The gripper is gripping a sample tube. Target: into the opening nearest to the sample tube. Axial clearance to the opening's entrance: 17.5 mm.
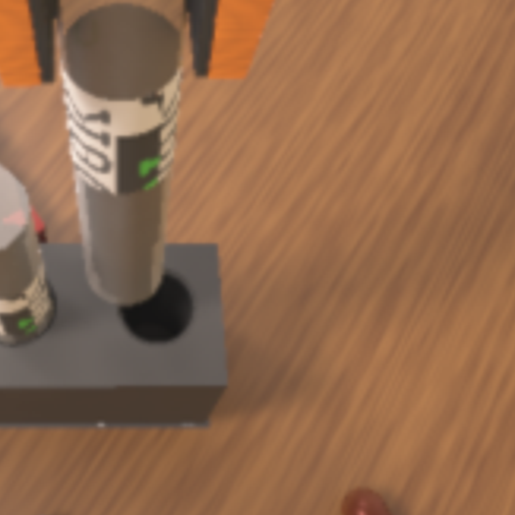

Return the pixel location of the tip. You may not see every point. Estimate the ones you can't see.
(124, 269)
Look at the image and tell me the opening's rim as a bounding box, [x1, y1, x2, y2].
[120, 270, 193, 341]
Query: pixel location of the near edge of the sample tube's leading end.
(120, 302)
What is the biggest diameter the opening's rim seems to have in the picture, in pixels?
74 px
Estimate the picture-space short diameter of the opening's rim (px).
71 px
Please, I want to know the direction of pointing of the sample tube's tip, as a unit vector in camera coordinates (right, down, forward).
[0.03, 0.51, 0.86]
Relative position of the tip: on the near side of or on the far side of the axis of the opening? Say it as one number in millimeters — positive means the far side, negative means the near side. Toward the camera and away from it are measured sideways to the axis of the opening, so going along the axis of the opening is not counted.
2.0
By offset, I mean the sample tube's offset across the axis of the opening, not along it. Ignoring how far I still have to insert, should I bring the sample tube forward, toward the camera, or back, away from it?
I should bring it forward.
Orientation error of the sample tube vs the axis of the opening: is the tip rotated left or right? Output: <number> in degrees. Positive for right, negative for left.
1
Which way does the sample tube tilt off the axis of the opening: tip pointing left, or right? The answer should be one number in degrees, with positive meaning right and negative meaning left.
1
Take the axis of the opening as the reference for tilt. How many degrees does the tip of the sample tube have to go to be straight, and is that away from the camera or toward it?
3°, away from the camera
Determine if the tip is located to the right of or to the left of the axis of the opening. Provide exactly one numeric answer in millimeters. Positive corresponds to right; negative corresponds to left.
-8.4
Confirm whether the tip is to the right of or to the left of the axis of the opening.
Left
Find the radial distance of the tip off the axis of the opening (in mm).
8.6 mm
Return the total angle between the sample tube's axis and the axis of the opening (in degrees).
3°
